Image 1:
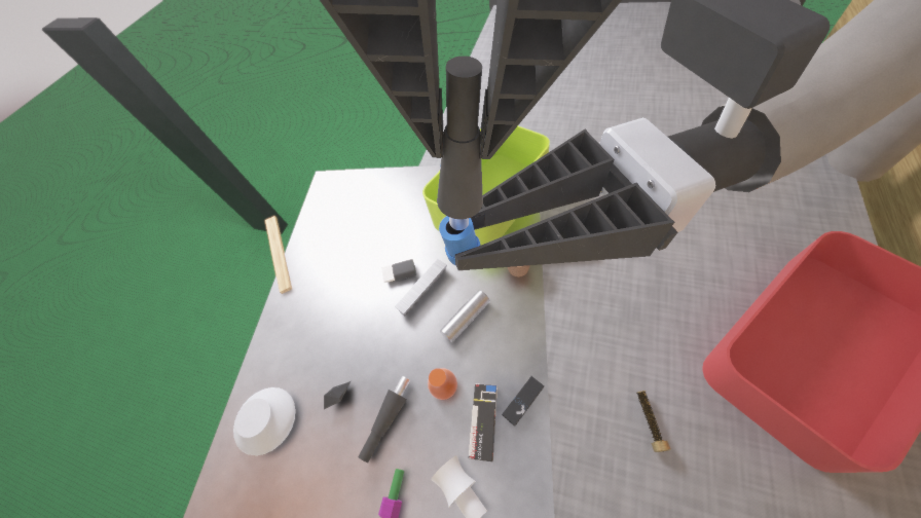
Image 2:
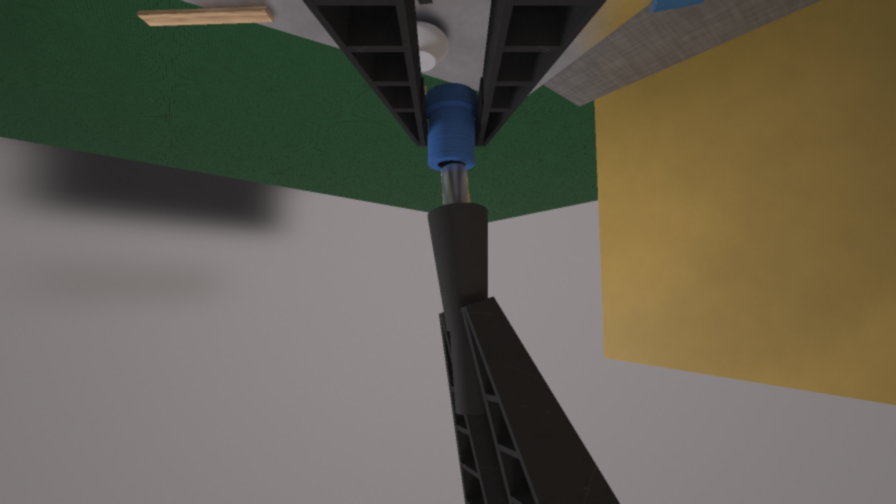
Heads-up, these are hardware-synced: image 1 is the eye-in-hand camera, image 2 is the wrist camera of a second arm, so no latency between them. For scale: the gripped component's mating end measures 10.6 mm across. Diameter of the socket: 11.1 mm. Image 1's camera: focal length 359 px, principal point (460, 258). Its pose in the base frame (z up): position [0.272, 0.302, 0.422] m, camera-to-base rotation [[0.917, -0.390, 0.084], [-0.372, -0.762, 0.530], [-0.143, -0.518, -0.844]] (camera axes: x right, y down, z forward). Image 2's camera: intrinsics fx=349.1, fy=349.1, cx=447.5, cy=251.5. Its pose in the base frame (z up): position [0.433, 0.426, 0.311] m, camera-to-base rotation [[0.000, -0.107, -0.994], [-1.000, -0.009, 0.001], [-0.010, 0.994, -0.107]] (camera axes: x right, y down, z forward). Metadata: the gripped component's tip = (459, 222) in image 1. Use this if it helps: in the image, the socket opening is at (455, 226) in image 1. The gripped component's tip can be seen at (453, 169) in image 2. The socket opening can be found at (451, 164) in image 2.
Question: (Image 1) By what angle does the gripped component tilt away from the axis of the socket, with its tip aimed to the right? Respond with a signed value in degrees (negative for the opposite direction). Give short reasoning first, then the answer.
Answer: Tip at (459, 222)
50 mm back along its center line: (461, 156)
If it were straight, that would be at (438, 157)
The difference has a component of 22.1 px to the right
At about 2.26 px/mm, that's 22.1 / 2.26 = 9.8 mm
Its rear end leans asin(9.8 / 50) = 11° that way, so its tip points to the left
So: -11
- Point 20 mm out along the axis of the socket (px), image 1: (448, 204)
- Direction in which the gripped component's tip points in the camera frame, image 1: [-0.02, 0.50, 0.86]
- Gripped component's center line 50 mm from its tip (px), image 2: (464, 292)
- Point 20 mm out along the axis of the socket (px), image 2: (451, 212)
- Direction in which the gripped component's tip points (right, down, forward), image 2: [-0.07, -0.97, 0.25]
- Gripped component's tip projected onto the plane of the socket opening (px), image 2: (453, 162)
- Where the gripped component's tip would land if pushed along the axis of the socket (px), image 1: (460, 225)
